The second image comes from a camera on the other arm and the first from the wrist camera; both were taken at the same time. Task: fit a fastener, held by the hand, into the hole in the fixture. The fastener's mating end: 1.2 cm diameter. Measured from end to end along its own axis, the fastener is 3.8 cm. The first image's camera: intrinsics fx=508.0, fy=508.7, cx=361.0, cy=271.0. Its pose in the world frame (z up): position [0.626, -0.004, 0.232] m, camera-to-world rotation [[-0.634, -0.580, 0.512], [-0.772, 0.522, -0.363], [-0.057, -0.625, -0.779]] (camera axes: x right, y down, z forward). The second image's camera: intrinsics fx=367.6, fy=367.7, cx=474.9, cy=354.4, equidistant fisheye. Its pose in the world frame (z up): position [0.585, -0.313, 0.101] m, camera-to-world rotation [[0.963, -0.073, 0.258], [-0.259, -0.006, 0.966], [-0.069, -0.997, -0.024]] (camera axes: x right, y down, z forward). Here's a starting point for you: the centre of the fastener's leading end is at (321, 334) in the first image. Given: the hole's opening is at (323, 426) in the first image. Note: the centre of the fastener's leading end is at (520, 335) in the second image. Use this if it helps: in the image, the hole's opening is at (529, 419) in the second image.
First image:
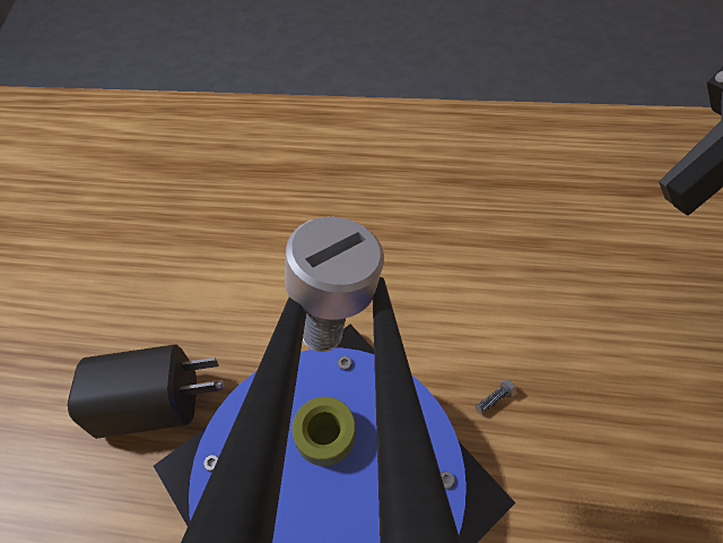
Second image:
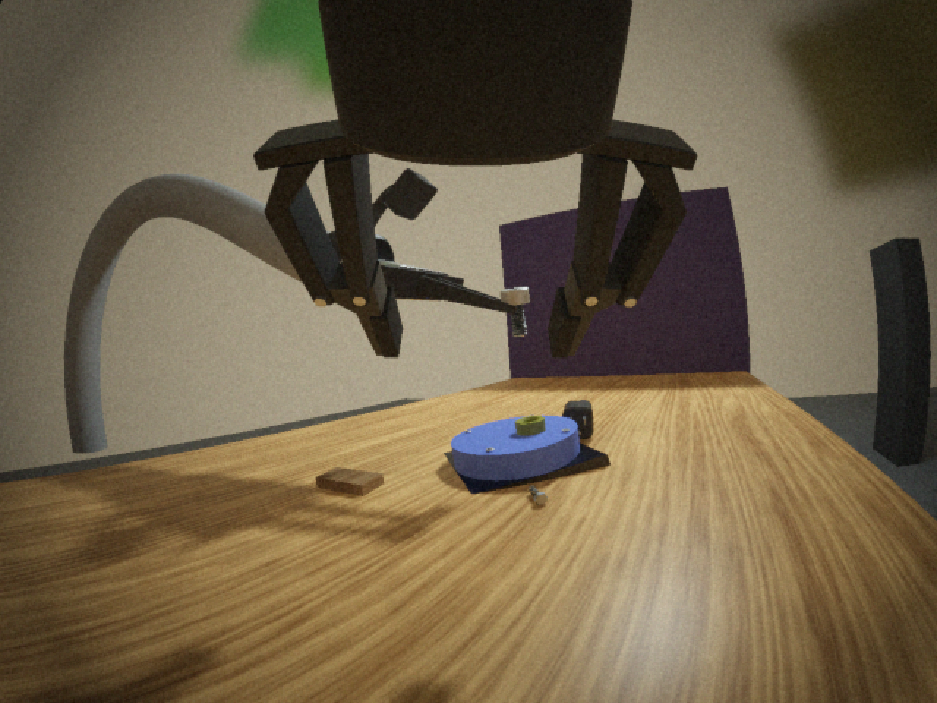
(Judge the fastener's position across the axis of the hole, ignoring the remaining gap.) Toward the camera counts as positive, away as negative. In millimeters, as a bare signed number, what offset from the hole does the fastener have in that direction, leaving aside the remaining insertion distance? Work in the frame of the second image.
4.3
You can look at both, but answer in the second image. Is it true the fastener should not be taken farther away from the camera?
No
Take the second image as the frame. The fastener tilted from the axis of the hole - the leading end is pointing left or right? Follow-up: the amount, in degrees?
left, 1°
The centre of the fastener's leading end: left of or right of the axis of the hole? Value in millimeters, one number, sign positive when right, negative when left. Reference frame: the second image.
2.3
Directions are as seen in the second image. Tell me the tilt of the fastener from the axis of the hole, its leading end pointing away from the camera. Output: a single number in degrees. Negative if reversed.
10
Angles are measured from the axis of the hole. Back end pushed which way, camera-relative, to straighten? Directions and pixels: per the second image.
Away from the camera.
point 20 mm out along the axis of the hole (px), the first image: (320, 408)
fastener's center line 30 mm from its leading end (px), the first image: (332, 270)
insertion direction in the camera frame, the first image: [0.00, 0.57, 0.82]
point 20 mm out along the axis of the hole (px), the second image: (526, 396)
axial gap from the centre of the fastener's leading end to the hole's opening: 70.9 mm
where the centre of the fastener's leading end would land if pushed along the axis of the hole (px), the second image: (532, 420)
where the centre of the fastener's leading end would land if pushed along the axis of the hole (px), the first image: (332, 417)
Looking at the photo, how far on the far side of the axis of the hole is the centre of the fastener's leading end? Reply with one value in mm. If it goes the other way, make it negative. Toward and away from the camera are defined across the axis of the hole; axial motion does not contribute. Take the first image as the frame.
2.8
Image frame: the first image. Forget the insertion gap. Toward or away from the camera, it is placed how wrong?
Too far away from the camera
